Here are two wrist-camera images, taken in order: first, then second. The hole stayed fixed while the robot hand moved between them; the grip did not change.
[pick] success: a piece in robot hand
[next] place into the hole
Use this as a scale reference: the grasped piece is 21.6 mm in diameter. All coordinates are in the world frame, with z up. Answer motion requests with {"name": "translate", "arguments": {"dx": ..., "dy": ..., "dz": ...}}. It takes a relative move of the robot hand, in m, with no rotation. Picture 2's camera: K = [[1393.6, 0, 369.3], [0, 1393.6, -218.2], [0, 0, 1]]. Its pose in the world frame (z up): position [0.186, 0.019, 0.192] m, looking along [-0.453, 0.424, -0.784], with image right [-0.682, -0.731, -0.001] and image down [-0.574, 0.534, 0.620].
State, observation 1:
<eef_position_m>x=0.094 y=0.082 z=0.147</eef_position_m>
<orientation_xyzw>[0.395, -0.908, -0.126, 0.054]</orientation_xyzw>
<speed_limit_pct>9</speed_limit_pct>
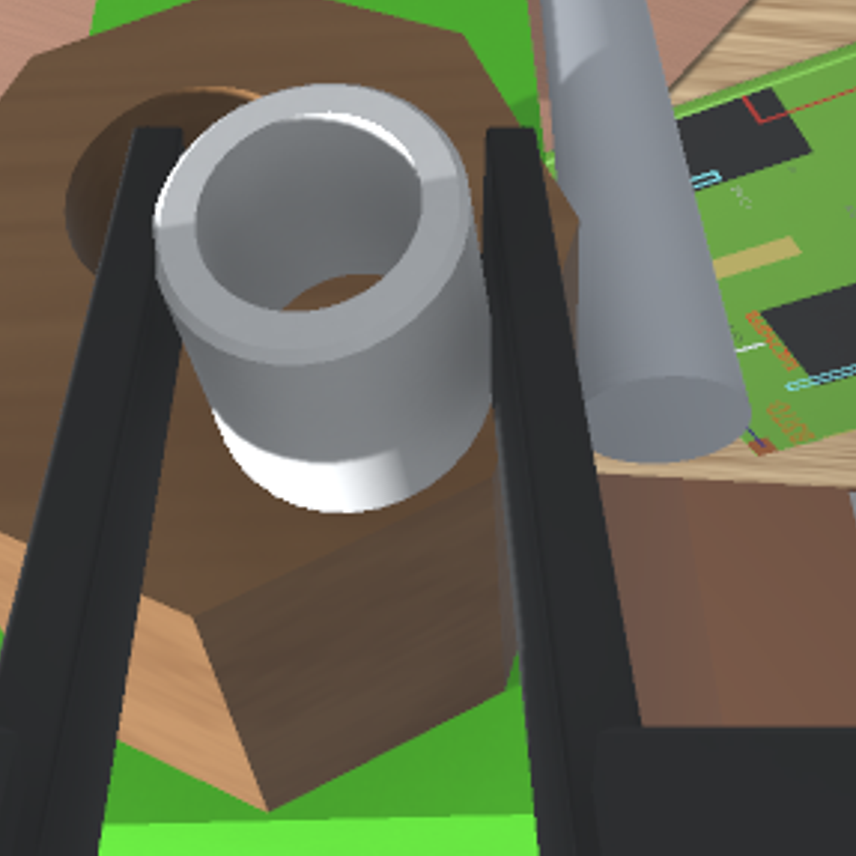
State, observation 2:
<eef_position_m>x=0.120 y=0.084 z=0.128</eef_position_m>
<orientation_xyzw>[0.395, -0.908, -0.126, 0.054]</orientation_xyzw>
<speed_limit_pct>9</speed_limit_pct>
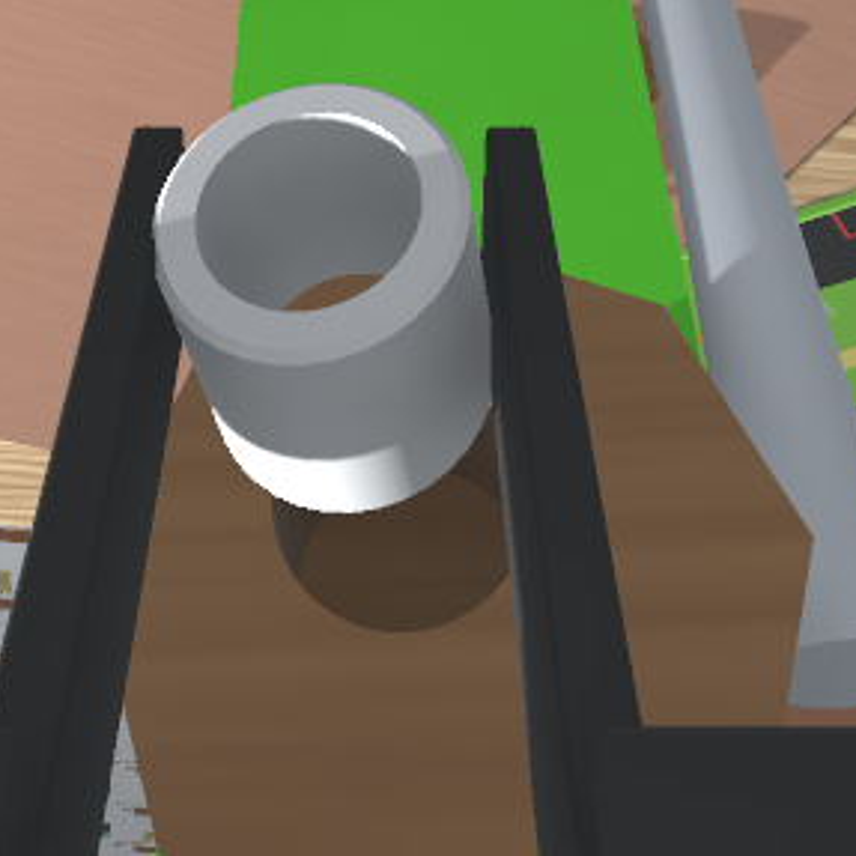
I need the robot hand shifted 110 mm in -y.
{"name": "translate", "arguments": {"dx": 0.000, "dy": -0.110, "dz": 0.000}}
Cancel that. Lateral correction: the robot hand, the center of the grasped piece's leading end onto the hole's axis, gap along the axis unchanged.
{"name": "translate", "arguments": {"dx": -0.001, "dy": -0.001, "dz": -0.003}}
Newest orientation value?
[0.395, -0.908, -0.126, 0.054]
